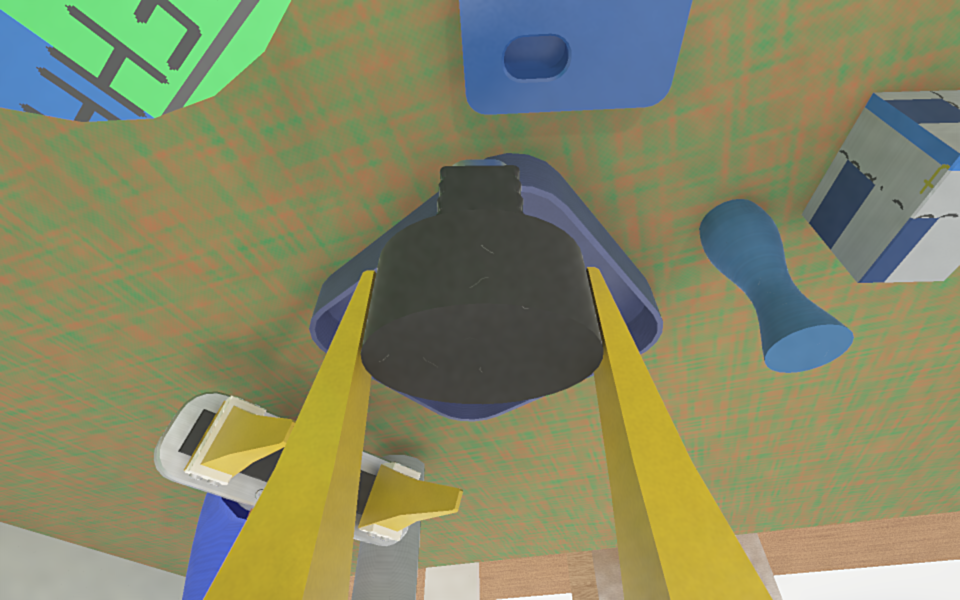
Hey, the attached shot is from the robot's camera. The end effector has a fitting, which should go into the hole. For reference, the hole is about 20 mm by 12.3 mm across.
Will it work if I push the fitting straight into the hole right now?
Not yet. Roll the fitting 2.0 degrees counterclockwise, as seen from its back end. Shift the fitting 20.9 mm right and 19.5 mm towards the camera. Then push it straight in.

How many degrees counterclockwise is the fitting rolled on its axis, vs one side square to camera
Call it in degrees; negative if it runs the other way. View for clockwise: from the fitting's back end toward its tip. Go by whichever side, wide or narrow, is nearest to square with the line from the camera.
0.0

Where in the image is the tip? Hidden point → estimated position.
(479, 175)

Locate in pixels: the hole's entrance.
(536, 59)

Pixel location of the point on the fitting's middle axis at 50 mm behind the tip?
(481, 297)

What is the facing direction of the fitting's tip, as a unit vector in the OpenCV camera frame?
[-0.01, -0.73, 0.69]

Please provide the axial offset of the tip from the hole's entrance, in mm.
29.7 mm

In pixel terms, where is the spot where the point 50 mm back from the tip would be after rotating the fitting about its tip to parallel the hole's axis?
(481, 297)

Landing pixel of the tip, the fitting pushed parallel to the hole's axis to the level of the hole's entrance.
(479, 128)
